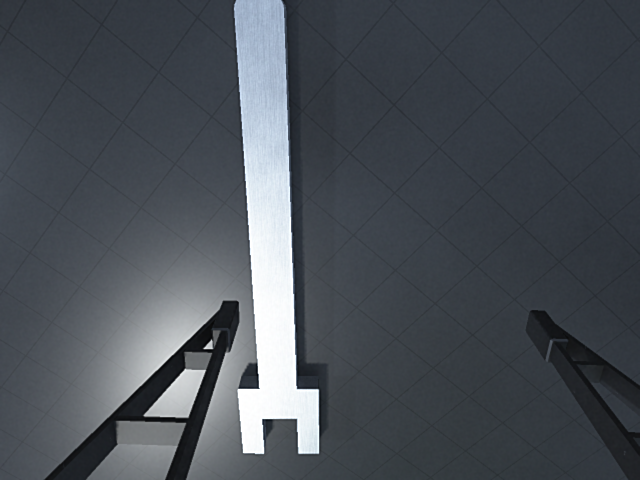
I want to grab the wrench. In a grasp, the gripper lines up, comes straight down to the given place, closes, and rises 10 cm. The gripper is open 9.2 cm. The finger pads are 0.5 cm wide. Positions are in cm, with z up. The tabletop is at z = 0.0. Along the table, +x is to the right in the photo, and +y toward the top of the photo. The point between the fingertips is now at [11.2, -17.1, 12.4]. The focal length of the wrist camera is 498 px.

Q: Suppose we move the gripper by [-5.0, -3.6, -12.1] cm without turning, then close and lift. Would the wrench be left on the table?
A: No.
